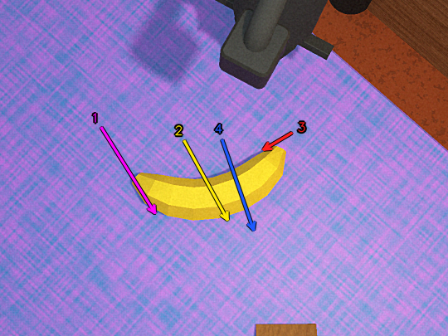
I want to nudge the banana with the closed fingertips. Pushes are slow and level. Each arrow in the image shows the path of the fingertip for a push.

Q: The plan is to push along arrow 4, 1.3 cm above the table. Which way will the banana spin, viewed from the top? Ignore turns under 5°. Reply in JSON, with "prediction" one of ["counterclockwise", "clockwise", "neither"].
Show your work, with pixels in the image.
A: The push goes from [222, 140] to [253, 229].
In the image, it goes mostly down.
The center of mass is at [214, 189].
The push's line passes right of the center of mass.
Pushing down, right of the center of mass, turns it clockwise.
Answer: {"prediction": "clockwise"}
